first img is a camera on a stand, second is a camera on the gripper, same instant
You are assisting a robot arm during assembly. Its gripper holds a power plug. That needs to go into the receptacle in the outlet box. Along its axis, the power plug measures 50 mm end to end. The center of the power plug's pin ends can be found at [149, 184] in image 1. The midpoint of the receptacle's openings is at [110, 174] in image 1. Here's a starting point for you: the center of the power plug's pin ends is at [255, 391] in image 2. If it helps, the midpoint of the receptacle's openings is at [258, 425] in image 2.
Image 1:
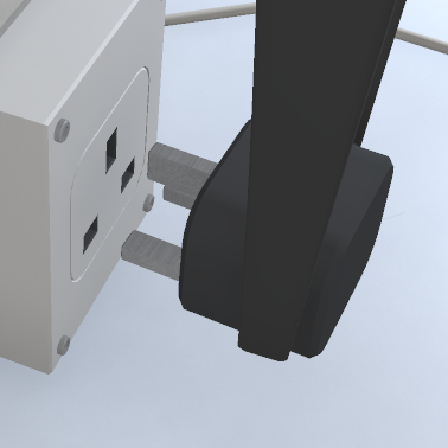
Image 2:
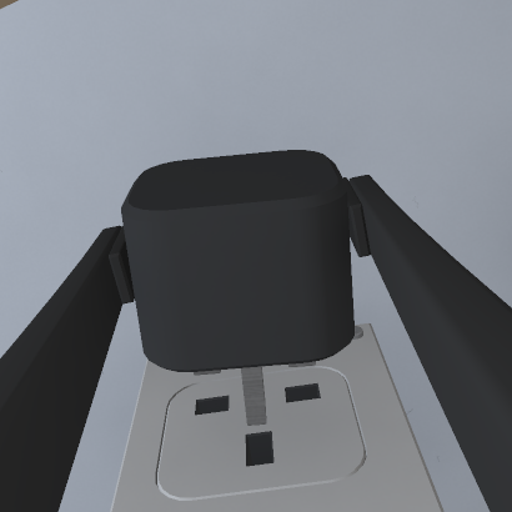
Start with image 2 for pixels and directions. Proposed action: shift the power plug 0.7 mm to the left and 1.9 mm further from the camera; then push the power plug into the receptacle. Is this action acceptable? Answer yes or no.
No. Tilt the power plug's back end 4° to the left, pivoting on its tip. Then make that move, and push it straight in.
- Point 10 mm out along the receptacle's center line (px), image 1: [150, 187]
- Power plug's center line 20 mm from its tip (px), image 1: [229, 213]
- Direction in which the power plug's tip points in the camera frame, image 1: [-0.89, -0.34, 0.31]
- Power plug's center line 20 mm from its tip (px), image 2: [247, 310]
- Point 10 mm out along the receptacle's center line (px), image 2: [251, 387]
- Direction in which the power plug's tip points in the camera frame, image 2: [0.10, 0.96, 0.27]
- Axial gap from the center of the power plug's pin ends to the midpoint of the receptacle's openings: 10.0 mm
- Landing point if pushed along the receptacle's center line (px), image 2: [262, 429]
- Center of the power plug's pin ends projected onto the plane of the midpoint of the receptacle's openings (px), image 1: [109, 171]
